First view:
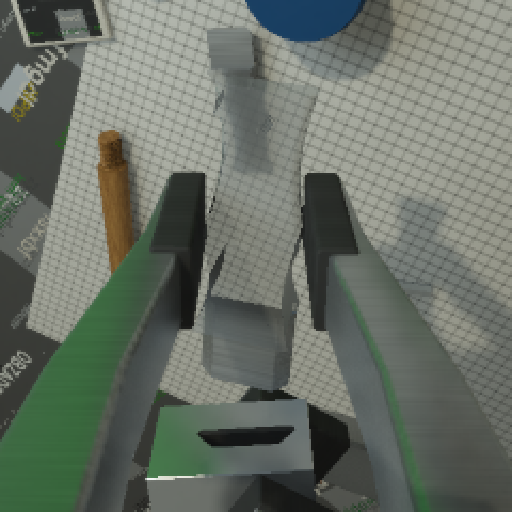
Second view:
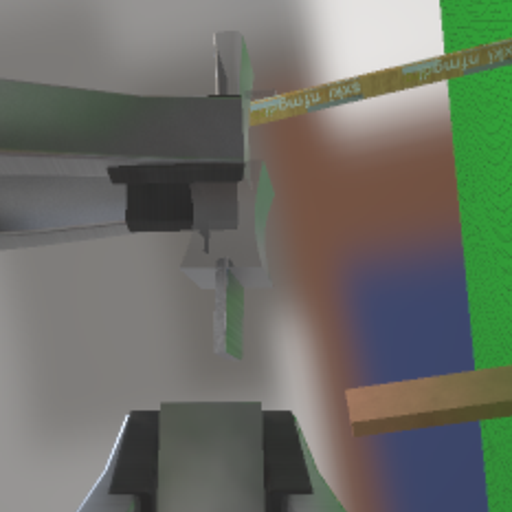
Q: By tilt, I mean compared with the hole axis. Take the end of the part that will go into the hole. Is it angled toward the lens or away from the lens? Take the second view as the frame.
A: Away from the lens
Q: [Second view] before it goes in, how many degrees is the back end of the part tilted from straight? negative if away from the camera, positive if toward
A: +8.6°
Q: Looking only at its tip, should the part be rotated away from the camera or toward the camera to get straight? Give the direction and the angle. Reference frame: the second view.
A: Toward the camera, 8.6°
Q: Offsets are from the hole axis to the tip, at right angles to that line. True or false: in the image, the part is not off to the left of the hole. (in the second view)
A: True
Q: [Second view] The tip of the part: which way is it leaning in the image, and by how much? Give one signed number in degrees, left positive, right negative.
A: 1.8°
